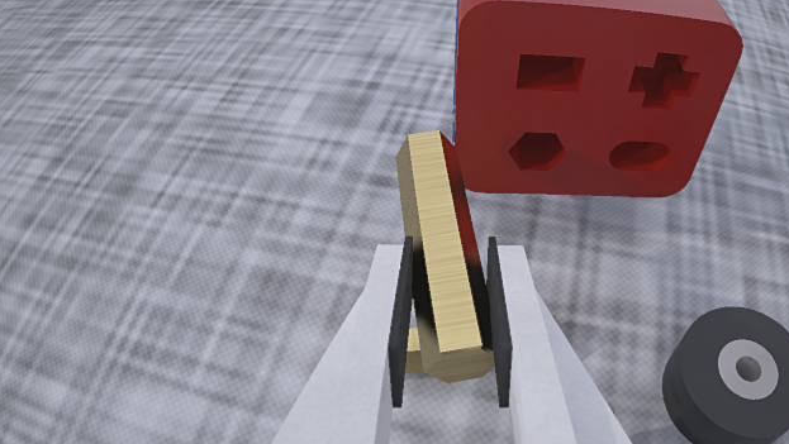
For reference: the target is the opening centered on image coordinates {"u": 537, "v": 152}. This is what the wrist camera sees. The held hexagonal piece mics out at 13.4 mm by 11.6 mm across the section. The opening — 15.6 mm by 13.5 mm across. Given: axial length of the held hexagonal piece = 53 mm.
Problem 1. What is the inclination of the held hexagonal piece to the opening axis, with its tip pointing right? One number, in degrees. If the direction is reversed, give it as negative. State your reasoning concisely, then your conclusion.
Tip at (425,151)
50 mm back along its center line: (460,352)
If it were straight, that would be at (416,355)
The difference has a component of 44.4 px right
At about 5.9 px/mm, that's 44.4 / 5.9 = 7.5 mm
Its back end leans asin(7.5 / 50) = 9° that way, so its tip points left
=> -9
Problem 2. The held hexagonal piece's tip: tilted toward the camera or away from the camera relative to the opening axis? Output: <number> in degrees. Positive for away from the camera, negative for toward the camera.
-1
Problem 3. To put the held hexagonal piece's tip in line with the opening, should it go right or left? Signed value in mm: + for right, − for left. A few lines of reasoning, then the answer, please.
Tip at (425,151), opening at (537,152)
Gap along the axis ≈ 17.0 mm
Pushed straight in, it lands at (429,103)
Its miss has a component of 106.8 px left
Scale that way ≈ 4.01 px/mm
Offset = 106.8 / 4.01 = 26.6 mm
=> 26.6
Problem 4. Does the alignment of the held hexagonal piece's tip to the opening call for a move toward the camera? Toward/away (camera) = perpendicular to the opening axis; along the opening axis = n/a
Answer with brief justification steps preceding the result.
Tip at (425,151), opening at (537,152)
Gap along the axis ≈ 17.0 mm
Pushed straight in, it lands at (429,103)
Its miss has a component of 53.0 px toward the camera
Scale that way ≈ 3.02 px/mm
Offset = 53.0 / 3.02 = 17.5 mm
=> No
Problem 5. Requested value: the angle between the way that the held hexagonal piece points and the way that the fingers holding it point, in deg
27
